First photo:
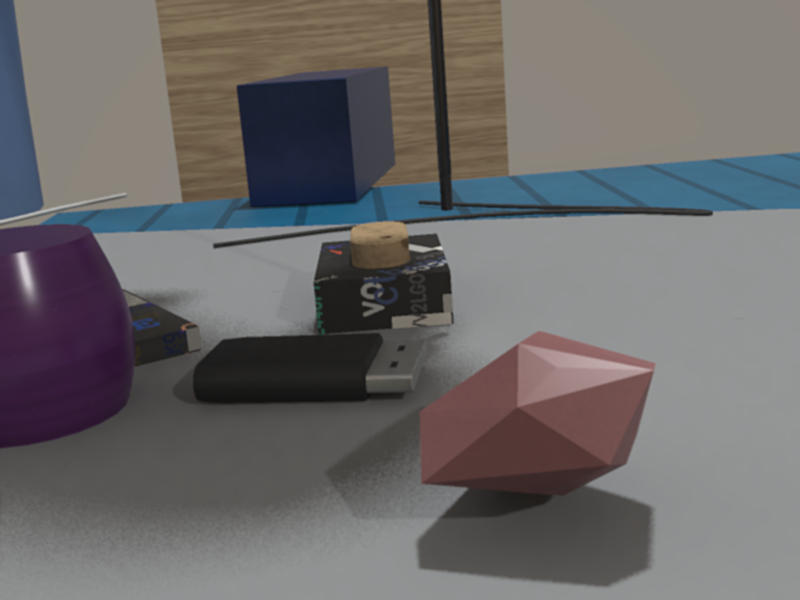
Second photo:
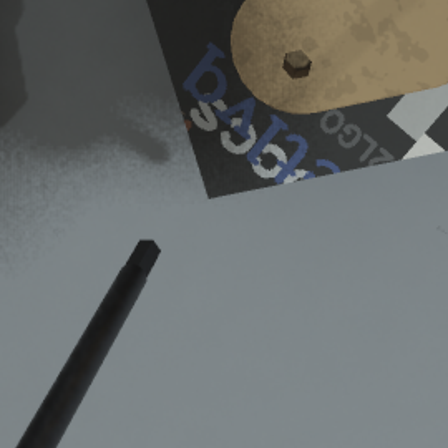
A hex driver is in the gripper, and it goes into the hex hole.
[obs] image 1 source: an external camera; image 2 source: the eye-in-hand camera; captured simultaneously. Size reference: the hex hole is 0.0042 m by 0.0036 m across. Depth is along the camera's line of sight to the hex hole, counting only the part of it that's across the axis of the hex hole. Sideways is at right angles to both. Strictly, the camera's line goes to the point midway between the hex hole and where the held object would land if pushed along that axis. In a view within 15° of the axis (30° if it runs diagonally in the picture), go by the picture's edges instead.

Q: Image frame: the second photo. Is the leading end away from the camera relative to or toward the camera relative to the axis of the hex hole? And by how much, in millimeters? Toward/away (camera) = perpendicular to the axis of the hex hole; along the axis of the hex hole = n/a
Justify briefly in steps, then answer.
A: The second photo: leading end at (148, 250), hex hole at (297, 64)
The first photo: leading end at (447, 209), hex hole at (385, 237)
Let g be the gap along the axis, d the offset away from the second photo's camera, and s the offset to the right in the second photo
s ≈ -5.9 mm
In the second photo it looks 31.3 mm out along the axis: 0.28 g + 0.96 d + 0.04 s = 31.3
In the first photo it looks 6.2 mm out along the axis: 0.98 g - 0.13 d + 0.14 s = 6.2
Solving: g = 11.1 mm, d = 29.6 mm
Answer: Away, 29.6 mm

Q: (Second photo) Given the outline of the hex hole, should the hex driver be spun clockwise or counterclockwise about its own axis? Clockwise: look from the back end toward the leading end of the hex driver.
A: Counterclockwise

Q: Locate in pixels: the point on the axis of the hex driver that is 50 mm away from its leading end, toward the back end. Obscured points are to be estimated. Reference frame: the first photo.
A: (435, 24)

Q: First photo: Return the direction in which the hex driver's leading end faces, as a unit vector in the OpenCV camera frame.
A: [0.07, 0.96, 0.26]

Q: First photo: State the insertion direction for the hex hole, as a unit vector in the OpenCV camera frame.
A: [0.07, 0.96, 0.26]

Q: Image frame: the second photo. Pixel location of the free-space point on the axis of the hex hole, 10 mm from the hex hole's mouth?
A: (287, 84)

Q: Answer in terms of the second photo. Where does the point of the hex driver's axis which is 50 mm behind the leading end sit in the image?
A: (57, 409)

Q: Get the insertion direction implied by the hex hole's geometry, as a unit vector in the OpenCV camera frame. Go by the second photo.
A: [0.00, -0.50, 0.86]

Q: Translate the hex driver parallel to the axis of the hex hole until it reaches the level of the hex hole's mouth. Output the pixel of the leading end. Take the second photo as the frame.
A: (163, 222)

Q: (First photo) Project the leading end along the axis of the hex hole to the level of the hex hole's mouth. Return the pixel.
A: (449, 249)
